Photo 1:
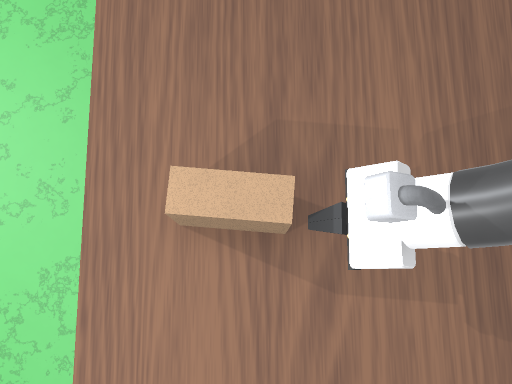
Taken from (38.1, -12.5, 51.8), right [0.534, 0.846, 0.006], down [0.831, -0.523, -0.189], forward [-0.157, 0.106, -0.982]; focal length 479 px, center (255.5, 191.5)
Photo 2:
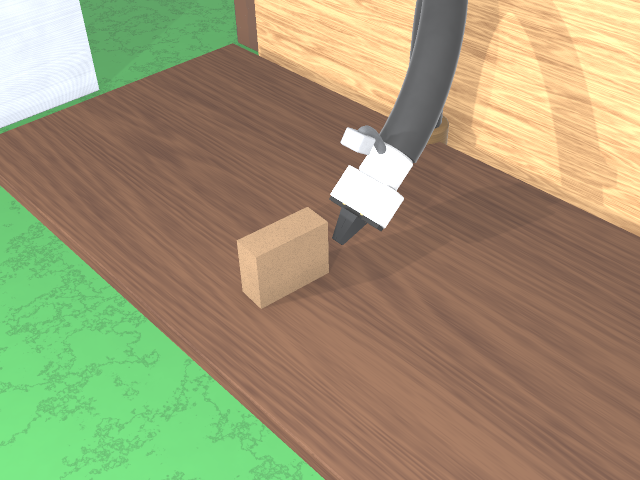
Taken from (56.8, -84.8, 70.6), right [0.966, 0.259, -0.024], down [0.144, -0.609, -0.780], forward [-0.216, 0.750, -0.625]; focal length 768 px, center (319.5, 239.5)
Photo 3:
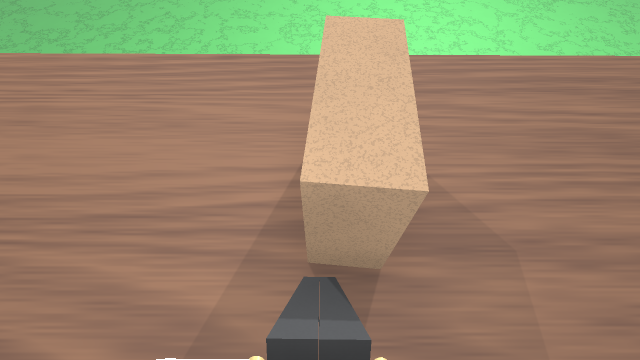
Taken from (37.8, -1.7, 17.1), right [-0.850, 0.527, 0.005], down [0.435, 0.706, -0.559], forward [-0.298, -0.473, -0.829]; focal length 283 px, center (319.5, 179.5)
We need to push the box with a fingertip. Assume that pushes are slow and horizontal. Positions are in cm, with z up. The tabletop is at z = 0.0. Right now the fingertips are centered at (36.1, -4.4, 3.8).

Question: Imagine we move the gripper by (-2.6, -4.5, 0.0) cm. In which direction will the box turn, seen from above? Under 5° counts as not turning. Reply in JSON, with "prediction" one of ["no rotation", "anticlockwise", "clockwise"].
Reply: {"prediction": "clockwise"}
